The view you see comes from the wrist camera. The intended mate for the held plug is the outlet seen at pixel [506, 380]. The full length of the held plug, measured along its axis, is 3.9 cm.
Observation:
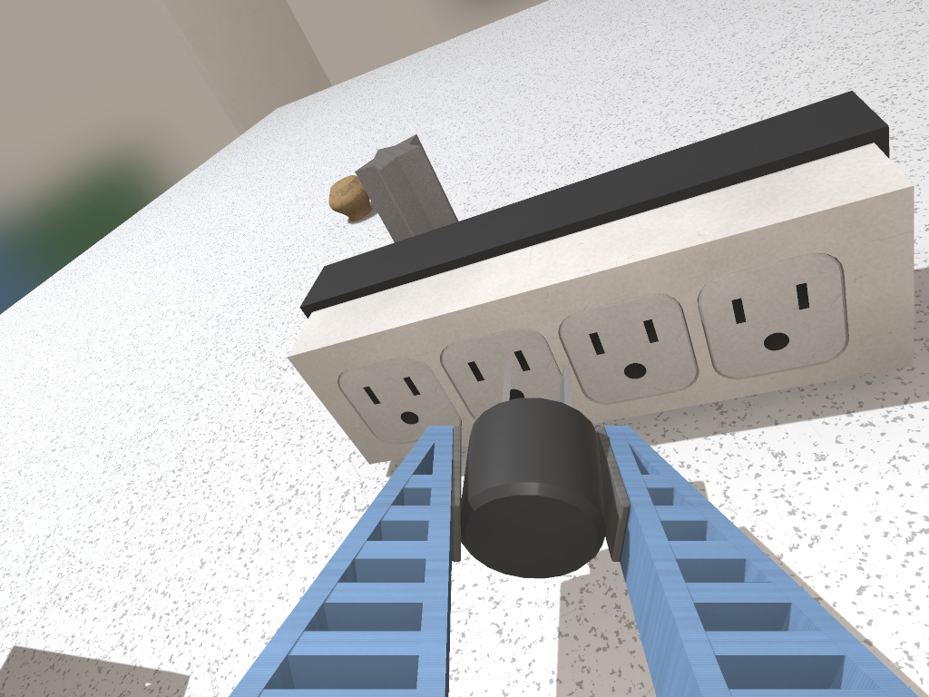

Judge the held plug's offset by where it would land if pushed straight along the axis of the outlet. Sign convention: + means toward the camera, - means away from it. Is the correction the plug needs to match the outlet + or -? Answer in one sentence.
The correction is -.
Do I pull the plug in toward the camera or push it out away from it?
Push it out away from the camera, 11.9 mm.
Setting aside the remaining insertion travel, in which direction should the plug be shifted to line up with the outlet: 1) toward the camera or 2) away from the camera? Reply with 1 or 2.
2
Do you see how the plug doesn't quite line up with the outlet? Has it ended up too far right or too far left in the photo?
It's ended up too far right.
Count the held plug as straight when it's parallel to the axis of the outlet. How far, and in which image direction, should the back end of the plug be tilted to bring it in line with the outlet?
2° to the left
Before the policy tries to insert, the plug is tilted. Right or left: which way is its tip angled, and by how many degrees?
Left, 2 degrees
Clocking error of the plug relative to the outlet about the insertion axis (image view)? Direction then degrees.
CW 25 deg
